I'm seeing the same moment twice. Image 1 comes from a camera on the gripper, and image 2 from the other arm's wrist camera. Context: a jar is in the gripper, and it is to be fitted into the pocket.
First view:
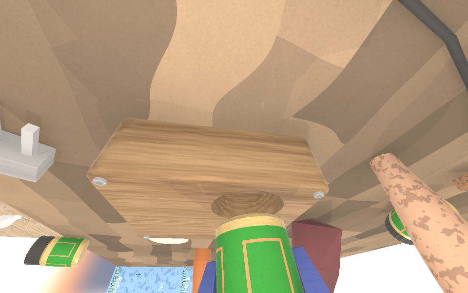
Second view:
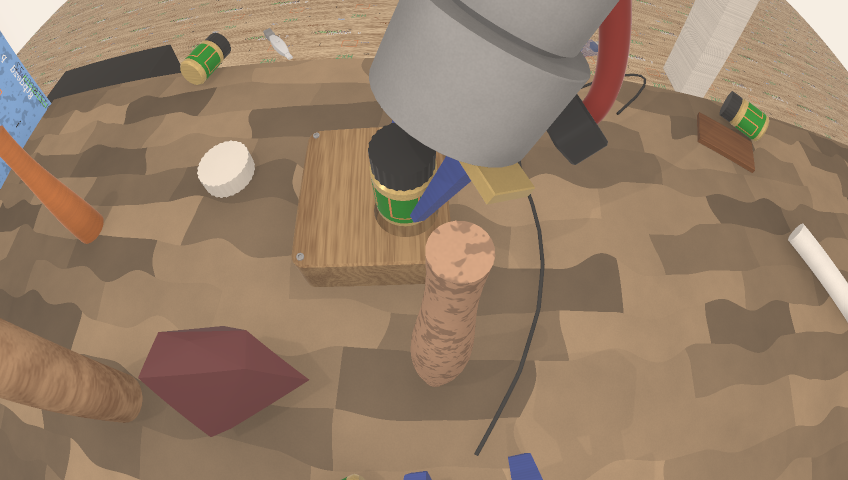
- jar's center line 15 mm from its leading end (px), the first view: [255, 264]
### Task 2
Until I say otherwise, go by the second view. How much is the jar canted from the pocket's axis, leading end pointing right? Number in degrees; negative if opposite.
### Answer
0
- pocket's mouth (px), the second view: [406, 208]
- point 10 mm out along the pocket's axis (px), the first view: [248, 230]
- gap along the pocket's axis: 7.4 mm
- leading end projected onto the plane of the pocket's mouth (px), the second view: [405, 209]
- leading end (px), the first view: [249, 223]
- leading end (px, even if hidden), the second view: [405, 201]
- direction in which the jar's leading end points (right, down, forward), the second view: [-0.01, 0.41, 0.91]
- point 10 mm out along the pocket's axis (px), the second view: [405, 198]
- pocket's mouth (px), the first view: [247, 207]
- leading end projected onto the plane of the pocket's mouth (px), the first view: [247, 207]
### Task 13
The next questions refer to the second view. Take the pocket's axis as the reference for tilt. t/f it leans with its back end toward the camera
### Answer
true
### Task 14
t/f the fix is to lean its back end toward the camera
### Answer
false
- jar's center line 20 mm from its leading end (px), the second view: [404, 181]
